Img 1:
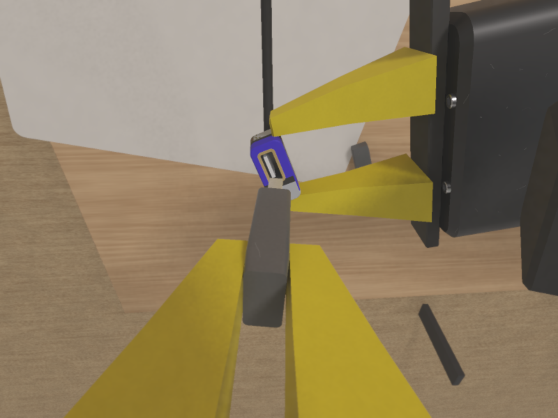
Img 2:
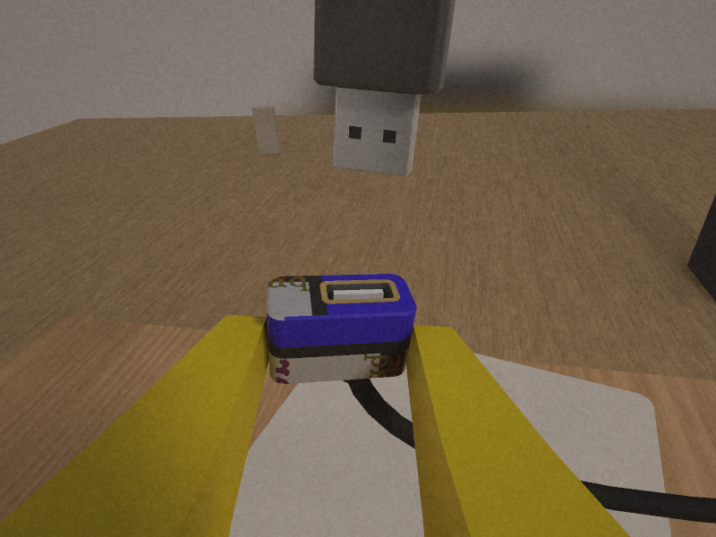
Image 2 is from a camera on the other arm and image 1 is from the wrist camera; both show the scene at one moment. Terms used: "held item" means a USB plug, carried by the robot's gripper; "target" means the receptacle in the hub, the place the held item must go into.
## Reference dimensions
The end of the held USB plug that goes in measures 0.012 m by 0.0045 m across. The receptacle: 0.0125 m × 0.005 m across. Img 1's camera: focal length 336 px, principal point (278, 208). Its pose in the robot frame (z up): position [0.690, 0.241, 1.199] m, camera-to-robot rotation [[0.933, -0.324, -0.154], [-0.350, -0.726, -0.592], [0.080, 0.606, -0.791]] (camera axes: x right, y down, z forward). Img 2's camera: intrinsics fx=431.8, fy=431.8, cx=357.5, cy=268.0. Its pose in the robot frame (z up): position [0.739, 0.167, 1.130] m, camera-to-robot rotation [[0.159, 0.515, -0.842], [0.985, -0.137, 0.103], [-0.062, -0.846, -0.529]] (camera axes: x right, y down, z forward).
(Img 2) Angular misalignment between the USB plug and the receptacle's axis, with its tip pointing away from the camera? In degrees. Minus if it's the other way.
-6

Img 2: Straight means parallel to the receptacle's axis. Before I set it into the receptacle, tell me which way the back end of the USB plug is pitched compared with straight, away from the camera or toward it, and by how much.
Away from the camera by 6°
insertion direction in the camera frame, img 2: [-0.08, 0.84, 0.54]
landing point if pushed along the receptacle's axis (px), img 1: (271, 166)

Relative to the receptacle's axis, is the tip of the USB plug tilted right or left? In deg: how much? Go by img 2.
1° right
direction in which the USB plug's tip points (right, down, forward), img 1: [0.04, -0.52, 0.85]
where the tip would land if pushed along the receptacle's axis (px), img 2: (360, 291)

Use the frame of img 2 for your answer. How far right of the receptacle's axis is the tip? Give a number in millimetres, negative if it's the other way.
+0.2
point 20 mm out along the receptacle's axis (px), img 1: (274, 189)
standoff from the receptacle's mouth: 23.9 mm
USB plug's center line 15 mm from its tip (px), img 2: (381, 65)
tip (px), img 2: (372, 169)
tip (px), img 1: (275, 194)

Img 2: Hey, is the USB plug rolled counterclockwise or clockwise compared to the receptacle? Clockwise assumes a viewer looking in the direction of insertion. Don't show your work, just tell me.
clockwise
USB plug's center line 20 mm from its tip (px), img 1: (271, 228)
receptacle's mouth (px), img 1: (271, 167)
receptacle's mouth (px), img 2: (359, 291)

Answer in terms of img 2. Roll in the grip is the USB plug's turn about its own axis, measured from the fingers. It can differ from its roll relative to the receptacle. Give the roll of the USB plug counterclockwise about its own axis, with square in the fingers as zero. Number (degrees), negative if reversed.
0
